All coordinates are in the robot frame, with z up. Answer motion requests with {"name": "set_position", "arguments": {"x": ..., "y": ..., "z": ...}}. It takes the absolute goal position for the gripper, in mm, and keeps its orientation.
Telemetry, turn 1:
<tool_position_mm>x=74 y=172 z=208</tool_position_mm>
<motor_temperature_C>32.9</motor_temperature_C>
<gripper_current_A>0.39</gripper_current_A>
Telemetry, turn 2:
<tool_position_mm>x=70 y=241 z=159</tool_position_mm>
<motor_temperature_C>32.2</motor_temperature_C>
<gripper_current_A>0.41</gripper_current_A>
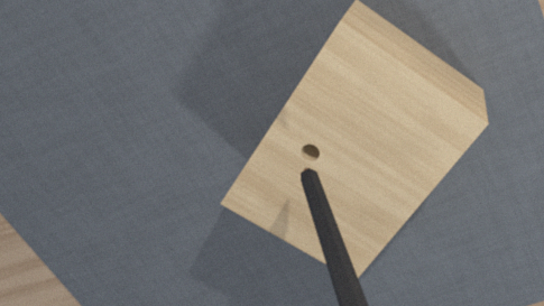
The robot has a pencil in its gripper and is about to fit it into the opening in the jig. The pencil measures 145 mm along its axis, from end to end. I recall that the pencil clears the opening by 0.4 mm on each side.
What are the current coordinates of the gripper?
x=70 y=241 z=159
